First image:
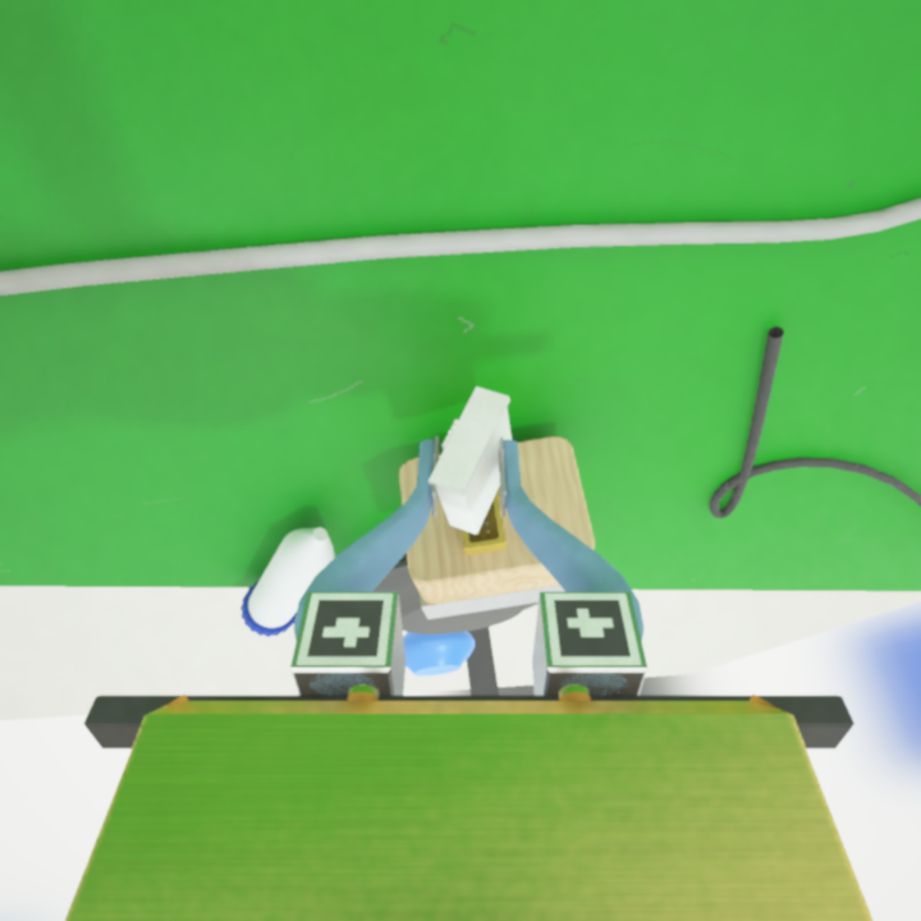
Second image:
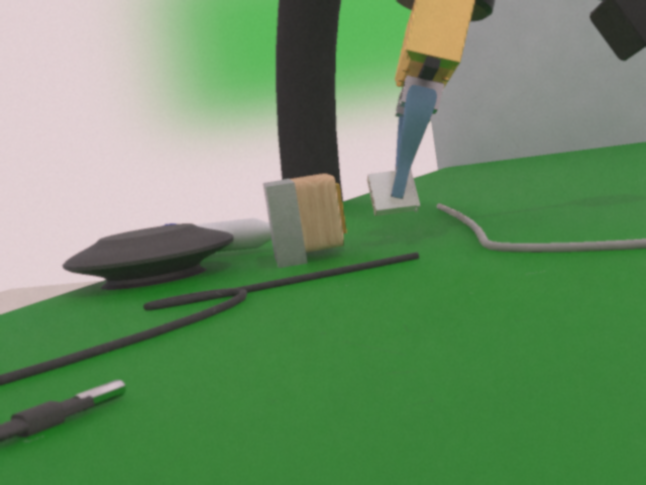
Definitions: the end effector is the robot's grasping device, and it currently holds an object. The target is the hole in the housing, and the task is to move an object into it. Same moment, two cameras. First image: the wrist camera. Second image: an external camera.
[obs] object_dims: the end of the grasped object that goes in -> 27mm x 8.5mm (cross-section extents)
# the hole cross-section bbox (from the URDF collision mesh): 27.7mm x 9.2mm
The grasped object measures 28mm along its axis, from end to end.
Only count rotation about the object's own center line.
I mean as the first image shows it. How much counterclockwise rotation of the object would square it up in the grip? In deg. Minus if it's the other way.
24
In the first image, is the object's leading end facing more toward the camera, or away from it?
away
